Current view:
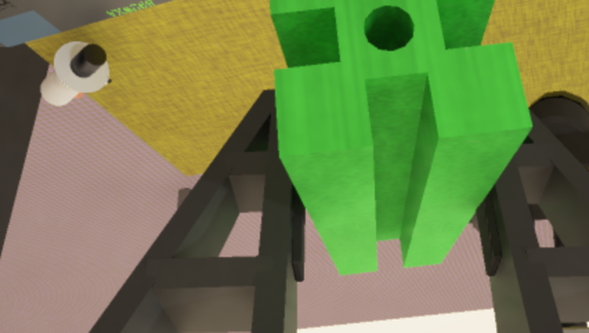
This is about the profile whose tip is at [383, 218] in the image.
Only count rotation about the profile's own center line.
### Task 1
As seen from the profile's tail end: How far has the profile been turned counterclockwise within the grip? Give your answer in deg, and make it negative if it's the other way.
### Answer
5

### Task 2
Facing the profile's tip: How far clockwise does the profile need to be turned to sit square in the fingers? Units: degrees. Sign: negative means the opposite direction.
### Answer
-5

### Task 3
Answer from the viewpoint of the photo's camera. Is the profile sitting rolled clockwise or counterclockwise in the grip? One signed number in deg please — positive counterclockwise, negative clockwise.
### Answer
5
